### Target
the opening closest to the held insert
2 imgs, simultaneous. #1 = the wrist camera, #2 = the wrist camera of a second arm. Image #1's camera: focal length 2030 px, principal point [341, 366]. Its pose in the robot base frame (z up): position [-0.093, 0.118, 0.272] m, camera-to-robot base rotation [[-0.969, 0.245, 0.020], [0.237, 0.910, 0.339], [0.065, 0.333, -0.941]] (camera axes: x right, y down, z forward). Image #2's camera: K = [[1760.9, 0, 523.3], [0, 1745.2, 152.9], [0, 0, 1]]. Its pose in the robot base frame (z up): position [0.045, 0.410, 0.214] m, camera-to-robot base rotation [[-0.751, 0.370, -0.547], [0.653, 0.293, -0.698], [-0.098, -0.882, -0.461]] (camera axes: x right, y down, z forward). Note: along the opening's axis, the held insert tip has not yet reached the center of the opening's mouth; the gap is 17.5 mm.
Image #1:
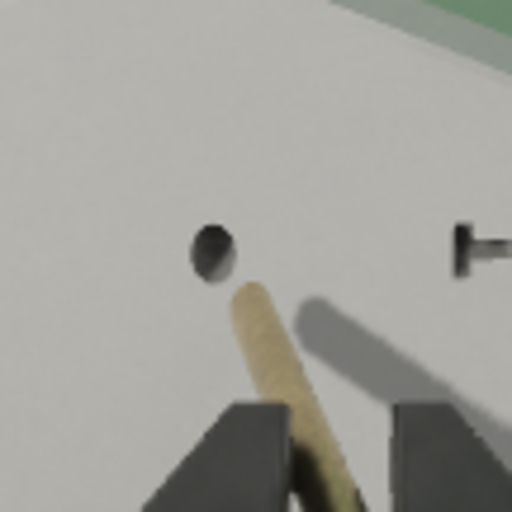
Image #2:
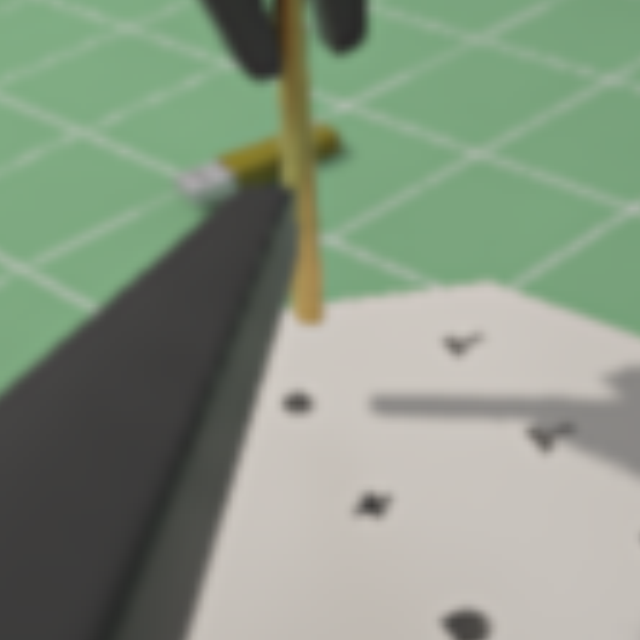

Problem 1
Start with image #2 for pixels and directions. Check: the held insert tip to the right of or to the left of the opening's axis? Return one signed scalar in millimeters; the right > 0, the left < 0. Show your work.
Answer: Tip at [308, 315], opening at [299, 402]
Gap along the axis ≈ 17.5 mm
Pushed straight in, it lands at [324, 399]
Its miss has a component of 25.7 px to the right
Scale that way ≈ 5.85 px/mm
Offset = 25.7 / 5.85 = 4.4 mm
Final answer: 4.4
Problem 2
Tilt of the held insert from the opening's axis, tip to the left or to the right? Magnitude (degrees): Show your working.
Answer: Tip at [308, 315]
50 mm back along its center line: [290, 40]
If it were straight, that would be at [259, 47]
The difference has a component of 32.5 px to the right
At about 6.47 px/mm, that's 32.5 / 6.47 = 5.0 mm
Its back end leans asin(5.0 / 50) = 6° that way, so its tip points to the left
Final answer: 6 deg left
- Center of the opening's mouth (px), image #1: [213, 254]
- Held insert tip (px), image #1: [251, 312]
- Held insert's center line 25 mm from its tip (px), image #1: [283, 389]
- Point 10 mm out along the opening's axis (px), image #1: [214, 279]
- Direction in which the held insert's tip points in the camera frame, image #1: [-0.17, -0.33, 0.93]
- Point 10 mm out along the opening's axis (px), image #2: [289, 355]
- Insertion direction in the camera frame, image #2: [0.10, 0.88, 0.46]
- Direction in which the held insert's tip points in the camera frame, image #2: [0.01, 0.91, 0.42]
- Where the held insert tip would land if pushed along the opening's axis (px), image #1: [248, 268]
